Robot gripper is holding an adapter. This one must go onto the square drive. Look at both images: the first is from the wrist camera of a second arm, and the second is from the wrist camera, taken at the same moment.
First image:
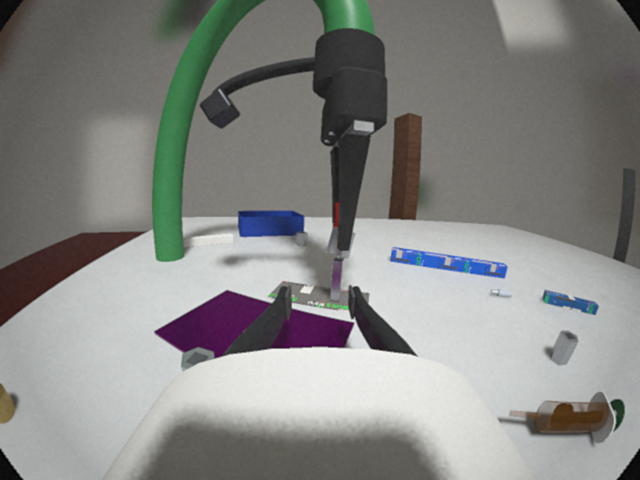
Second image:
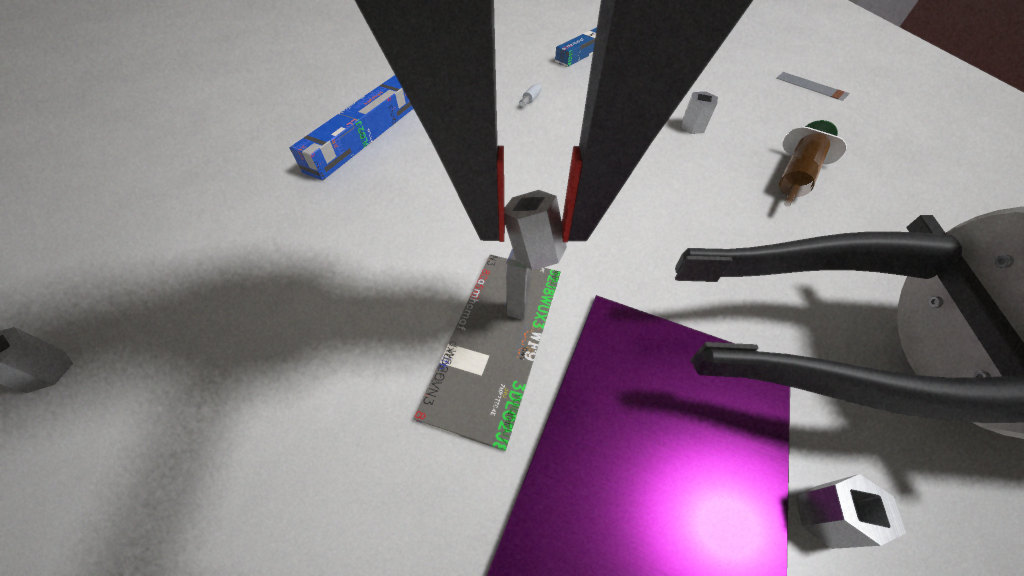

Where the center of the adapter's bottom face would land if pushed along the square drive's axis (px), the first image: [336, 260]
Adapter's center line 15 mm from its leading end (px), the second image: [533, 223]
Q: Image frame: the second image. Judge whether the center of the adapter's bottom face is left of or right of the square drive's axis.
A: Right
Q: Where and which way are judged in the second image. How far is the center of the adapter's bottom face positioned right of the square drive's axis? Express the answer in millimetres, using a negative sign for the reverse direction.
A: +9
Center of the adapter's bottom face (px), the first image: [337, 255]
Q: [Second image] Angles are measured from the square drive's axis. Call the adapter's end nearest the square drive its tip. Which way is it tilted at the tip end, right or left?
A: right
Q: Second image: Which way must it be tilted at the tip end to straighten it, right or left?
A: left
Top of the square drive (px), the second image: [519, 255]
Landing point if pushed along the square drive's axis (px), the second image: [540, 262]
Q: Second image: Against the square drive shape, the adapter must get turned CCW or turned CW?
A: CCW
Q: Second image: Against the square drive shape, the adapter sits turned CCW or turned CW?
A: CW
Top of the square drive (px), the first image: [338, 257]
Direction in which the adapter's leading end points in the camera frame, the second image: [0.25, 0.75, 0.61]
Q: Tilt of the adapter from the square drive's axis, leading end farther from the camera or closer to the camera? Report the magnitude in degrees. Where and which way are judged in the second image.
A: 13° closer
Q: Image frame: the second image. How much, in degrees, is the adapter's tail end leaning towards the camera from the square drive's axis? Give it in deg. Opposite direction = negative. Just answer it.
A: -13
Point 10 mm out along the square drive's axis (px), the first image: [339, 247]
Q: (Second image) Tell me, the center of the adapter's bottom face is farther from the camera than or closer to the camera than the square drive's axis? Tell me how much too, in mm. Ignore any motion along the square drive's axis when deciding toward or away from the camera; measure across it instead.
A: 3 mm closer
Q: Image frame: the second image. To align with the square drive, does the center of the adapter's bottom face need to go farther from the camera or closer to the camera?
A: Farther
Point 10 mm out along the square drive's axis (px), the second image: [520, 239]
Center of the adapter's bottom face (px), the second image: [541, 254]
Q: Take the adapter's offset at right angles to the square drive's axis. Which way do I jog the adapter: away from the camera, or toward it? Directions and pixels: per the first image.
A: away
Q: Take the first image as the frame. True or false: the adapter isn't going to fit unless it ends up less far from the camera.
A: False
